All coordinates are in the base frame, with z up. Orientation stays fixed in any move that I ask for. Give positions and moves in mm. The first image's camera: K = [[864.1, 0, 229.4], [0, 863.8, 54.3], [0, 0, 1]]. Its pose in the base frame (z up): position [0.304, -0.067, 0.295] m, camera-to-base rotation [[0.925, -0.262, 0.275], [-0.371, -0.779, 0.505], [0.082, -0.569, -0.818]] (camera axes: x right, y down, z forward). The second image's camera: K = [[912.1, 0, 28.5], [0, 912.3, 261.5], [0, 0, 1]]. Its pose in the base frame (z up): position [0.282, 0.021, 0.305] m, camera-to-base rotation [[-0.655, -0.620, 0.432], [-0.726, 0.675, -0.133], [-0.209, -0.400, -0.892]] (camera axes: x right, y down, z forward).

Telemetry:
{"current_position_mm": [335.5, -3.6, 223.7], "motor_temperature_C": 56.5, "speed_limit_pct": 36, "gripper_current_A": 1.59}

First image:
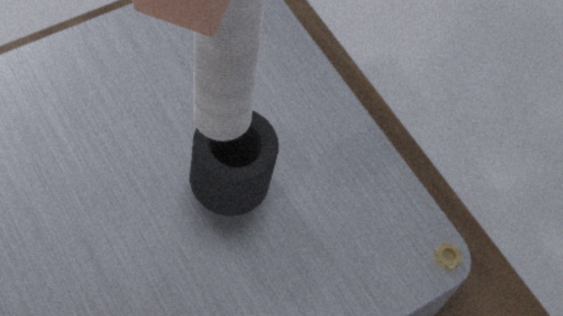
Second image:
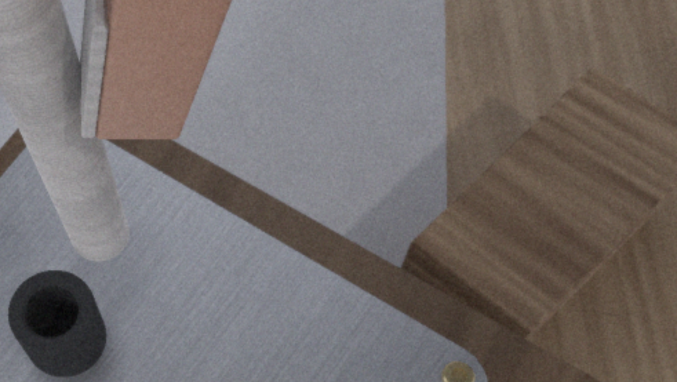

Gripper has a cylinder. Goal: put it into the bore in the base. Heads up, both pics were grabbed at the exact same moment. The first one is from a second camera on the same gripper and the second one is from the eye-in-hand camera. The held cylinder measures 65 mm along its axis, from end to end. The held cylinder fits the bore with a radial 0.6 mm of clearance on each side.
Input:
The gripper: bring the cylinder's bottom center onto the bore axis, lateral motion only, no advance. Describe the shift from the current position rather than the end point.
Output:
[9.1, 9.7, 0.0]
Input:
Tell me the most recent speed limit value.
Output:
36%
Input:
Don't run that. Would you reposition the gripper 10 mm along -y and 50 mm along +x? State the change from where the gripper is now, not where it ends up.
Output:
[50.0, -10.0, 0.0]
